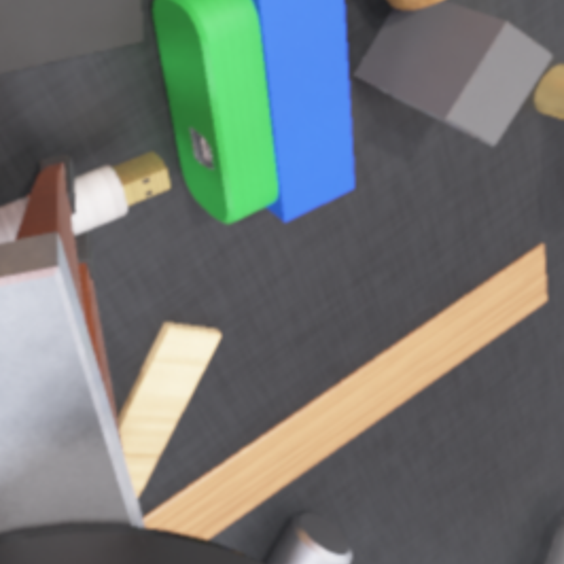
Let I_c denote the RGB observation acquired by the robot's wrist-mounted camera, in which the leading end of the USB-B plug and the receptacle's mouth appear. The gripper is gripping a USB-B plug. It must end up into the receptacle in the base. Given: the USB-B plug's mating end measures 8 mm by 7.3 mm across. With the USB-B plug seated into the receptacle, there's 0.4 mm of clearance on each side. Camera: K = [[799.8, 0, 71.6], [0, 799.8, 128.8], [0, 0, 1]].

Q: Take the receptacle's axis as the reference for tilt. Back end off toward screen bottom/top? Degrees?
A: Toward screen top, 2°
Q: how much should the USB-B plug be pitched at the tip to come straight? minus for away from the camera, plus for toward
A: -3°
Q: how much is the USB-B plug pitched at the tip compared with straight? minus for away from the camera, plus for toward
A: +3°
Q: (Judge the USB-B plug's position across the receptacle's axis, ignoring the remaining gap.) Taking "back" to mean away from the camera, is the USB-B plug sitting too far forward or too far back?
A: too far back
